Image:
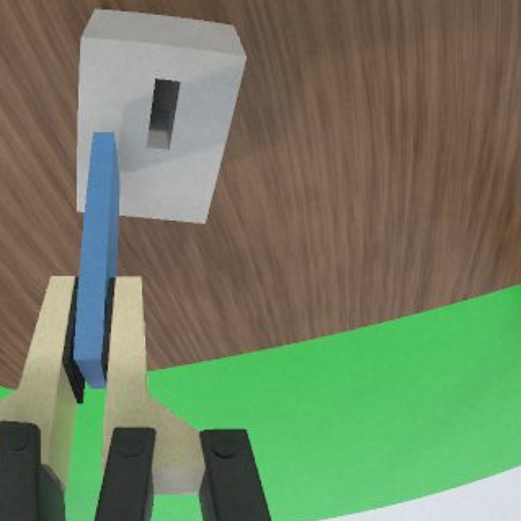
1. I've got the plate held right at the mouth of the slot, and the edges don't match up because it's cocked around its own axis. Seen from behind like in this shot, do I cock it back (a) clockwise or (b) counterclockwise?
a
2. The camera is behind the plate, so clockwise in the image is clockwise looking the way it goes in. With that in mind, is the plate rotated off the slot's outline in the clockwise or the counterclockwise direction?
It's rotated off in the counterclockwise direction.
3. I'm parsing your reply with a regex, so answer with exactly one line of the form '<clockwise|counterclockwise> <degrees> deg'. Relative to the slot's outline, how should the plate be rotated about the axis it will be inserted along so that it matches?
clockwise 8 deg
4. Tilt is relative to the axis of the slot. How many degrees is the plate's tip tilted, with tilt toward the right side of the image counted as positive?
-3°
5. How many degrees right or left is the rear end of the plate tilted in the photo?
3° right.
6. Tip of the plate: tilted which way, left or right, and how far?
3° to the left
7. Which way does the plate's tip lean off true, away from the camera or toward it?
Toward
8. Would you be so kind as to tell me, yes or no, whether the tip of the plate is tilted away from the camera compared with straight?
No
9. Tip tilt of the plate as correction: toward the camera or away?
As correction, the tip should be tilted 12° away from the camera.
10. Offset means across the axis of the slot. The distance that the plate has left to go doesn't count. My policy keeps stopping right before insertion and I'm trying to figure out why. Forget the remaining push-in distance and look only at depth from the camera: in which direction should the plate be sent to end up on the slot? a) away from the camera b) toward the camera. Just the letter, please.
b
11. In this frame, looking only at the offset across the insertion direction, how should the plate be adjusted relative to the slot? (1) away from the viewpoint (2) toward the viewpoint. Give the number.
2
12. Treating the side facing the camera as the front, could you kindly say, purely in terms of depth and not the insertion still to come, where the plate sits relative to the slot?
Behind it
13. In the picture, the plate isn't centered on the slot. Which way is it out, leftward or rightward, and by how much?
Leftward, 14 mm
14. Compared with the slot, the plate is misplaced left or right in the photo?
Left
